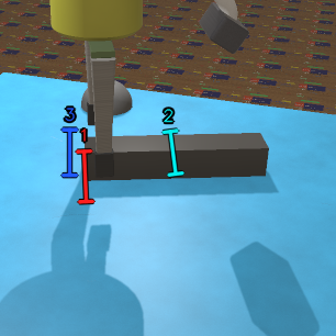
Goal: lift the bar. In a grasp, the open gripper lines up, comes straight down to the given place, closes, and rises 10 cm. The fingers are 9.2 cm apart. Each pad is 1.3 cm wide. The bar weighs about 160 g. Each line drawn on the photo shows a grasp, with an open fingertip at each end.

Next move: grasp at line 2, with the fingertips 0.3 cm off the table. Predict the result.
A finger hits the bar on the way in.
